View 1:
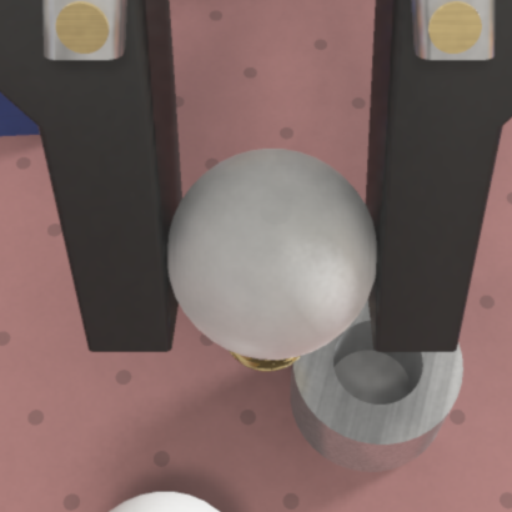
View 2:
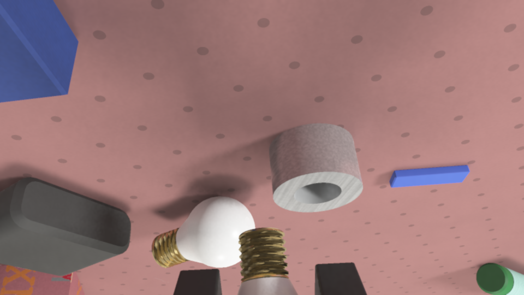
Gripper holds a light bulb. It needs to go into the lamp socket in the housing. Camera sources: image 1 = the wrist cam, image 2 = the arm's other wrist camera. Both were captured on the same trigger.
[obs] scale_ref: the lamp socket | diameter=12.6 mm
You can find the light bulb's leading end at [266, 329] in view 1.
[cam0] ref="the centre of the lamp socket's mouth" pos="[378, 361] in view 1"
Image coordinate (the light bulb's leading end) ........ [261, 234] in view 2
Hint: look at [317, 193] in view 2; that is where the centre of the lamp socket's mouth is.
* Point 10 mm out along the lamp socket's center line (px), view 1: [386, 334]
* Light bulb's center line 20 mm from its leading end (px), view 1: [270, 273]
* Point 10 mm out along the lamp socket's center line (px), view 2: [323, 229]
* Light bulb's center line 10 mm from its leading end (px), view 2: [264, 274]
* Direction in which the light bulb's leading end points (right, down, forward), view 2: [-0.08, -0.88, 0.47]
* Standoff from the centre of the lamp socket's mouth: 10.3 mm
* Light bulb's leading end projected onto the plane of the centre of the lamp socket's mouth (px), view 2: [258, 197]
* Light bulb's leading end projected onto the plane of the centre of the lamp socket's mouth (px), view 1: [265, 357]

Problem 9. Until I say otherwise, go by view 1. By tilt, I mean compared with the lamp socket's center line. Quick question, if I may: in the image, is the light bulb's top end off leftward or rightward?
It is off 2° rightward.

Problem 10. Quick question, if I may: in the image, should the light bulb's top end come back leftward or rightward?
It should come back 2° leftward.

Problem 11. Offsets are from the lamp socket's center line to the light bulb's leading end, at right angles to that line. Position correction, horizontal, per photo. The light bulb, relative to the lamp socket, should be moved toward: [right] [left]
Right

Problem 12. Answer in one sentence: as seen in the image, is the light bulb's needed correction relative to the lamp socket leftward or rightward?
Its needed correction is rightward.

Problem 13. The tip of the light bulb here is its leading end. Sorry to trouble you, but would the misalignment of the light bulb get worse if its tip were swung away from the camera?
Yes

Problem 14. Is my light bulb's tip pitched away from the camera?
Yes.
